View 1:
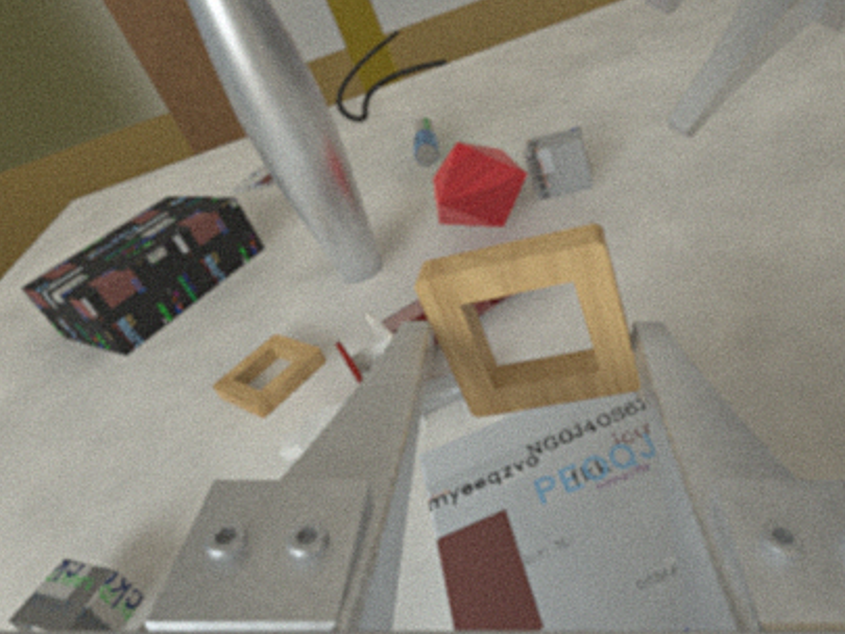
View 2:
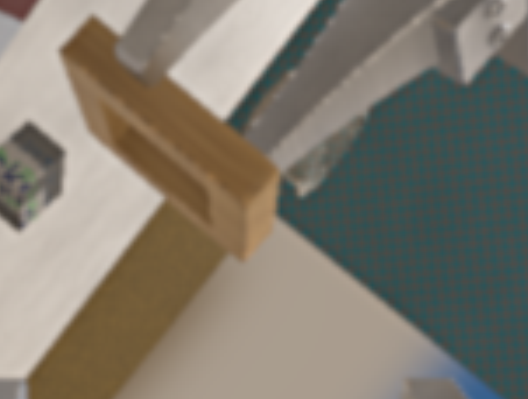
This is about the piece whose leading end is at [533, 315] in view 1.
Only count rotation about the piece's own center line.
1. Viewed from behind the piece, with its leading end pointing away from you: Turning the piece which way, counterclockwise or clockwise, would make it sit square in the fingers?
clockwise
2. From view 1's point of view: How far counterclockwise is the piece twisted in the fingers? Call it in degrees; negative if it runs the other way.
17
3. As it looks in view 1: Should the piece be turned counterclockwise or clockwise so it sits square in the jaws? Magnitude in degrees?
17 degrees clockwise
